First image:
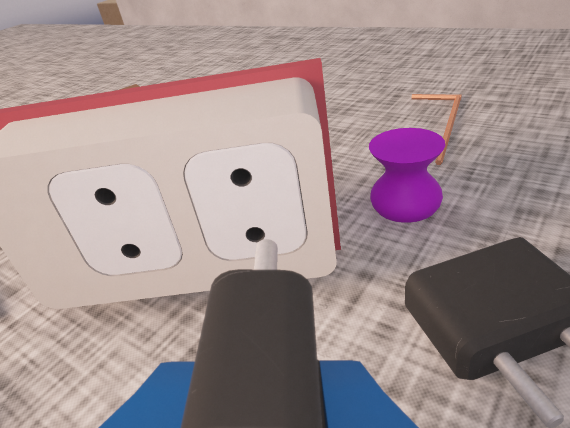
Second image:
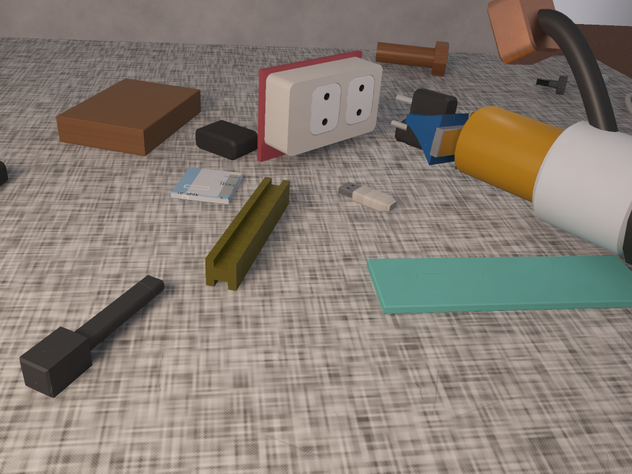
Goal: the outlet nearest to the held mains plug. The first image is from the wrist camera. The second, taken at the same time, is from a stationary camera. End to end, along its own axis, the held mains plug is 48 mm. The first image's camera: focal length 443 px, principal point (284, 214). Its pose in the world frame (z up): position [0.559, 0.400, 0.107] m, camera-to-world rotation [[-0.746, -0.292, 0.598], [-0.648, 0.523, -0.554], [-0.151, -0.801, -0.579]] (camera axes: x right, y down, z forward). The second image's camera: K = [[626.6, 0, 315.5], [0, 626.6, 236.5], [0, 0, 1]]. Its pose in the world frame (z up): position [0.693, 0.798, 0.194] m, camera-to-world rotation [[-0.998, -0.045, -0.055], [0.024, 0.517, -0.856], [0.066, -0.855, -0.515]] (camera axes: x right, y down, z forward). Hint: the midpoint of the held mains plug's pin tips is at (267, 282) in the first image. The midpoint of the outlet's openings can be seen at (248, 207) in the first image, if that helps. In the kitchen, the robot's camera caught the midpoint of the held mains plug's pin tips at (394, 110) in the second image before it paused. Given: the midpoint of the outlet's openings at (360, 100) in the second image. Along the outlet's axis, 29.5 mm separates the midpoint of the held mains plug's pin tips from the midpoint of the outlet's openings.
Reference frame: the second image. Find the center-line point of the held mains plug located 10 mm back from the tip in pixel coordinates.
(405, 113)
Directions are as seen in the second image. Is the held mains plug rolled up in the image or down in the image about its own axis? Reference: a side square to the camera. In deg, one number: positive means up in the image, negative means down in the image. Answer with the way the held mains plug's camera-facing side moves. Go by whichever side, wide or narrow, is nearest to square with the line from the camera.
-12
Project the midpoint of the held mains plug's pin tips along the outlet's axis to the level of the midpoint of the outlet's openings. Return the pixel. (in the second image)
(365, 98)
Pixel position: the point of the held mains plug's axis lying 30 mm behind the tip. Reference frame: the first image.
(260, 409)
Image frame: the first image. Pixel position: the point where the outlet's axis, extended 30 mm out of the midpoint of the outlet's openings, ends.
(241, 287)
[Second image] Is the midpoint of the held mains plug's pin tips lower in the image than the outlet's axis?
No
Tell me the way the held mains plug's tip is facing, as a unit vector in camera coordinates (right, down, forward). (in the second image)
[-0.68, -0.37, 0.64]
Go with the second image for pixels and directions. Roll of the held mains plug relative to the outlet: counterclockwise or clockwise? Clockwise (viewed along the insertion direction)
Clockwise
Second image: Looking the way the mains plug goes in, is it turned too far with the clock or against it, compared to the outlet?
With it
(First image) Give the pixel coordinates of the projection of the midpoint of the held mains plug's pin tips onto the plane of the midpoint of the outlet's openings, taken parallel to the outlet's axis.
(269, 204)
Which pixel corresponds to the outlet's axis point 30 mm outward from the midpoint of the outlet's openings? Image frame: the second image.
(390, 112)
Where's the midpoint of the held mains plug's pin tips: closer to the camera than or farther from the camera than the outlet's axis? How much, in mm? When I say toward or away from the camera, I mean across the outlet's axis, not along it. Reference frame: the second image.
Farther, 5.1 mm
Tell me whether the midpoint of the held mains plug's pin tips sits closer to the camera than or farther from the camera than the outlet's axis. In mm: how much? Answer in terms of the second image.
Farther, 5.1 mm
